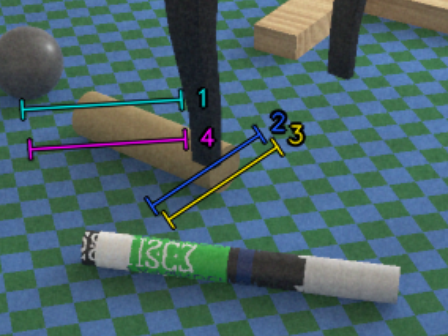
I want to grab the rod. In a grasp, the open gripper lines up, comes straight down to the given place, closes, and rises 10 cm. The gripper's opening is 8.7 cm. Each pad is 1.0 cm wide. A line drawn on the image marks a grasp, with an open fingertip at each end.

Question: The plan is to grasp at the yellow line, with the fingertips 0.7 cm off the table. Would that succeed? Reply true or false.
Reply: true
